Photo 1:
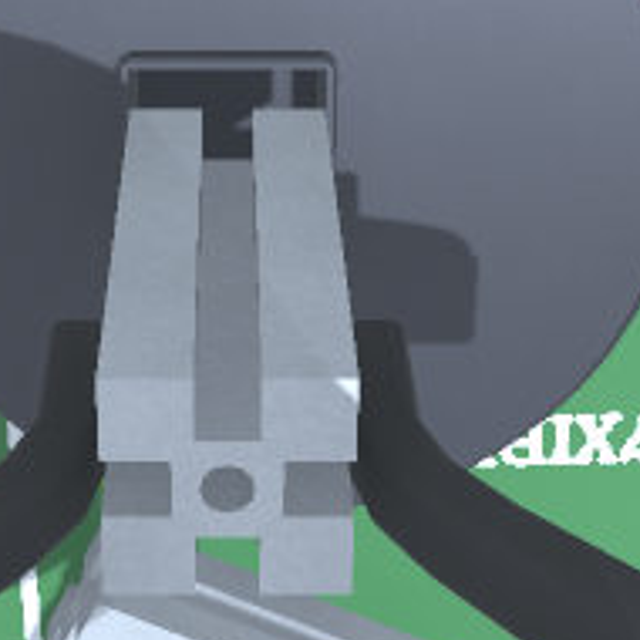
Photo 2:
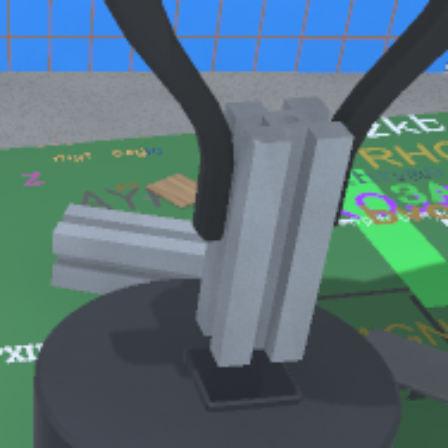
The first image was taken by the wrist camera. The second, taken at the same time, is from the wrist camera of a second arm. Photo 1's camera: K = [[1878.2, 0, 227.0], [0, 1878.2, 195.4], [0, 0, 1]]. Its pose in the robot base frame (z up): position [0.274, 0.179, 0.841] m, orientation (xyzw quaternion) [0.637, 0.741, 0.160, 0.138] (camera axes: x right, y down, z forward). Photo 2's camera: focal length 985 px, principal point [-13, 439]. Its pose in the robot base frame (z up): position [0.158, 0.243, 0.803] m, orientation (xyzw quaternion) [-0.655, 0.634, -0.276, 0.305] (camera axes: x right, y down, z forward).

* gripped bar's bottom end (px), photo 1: [227, 197]
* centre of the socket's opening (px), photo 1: [227, 160]
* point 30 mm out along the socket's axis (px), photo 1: [227, 285]
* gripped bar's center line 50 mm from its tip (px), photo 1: [227, 454]
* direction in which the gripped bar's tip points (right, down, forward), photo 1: [0.00, -0.41, 0.91]
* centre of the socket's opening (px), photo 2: [241, 371]
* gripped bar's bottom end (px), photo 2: [247, 338]
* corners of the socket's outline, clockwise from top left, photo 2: [188, 349], [269, 342], [298, 394], [211, 402]
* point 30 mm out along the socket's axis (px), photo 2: [260, 267]
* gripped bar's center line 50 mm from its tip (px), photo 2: [283, 142]
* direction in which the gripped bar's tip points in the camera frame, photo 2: [0.02, 0.75, 0.66]
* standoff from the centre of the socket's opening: 10.0 mm
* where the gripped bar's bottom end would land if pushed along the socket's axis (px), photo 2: [241, 371]
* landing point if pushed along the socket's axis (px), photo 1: [227, 160]
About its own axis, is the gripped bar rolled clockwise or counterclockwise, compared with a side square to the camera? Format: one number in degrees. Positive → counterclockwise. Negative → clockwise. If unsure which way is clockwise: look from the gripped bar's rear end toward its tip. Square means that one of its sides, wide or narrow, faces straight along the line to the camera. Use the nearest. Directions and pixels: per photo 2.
23
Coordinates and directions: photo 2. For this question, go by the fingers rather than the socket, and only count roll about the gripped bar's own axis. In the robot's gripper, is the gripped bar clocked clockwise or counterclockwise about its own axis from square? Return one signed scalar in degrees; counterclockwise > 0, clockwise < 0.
0
